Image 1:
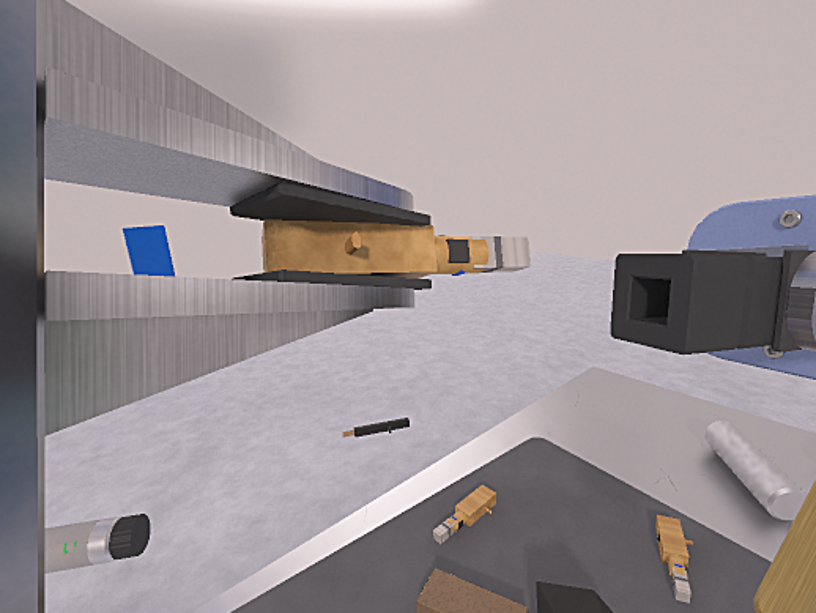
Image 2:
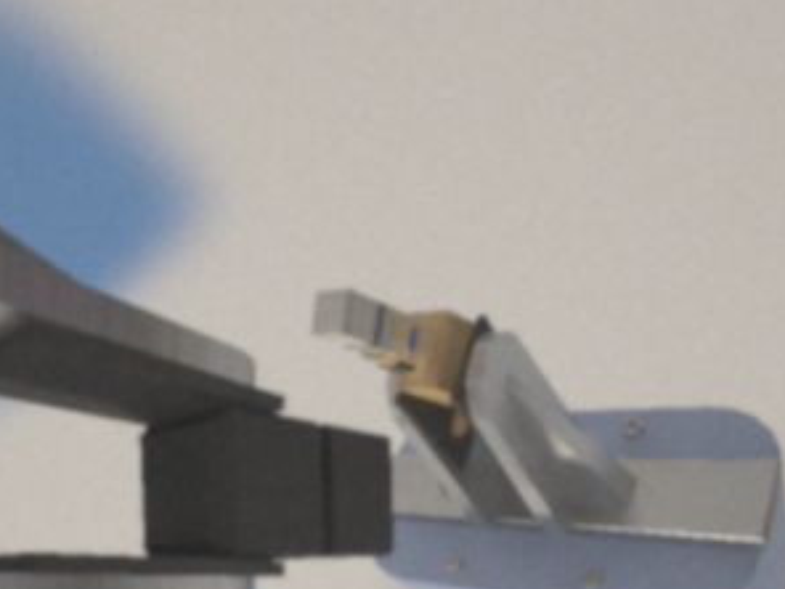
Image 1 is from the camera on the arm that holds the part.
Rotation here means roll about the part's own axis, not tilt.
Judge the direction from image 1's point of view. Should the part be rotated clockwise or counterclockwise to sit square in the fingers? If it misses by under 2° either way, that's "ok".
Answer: Clockwise
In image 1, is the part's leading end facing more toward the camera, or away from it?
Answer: Away
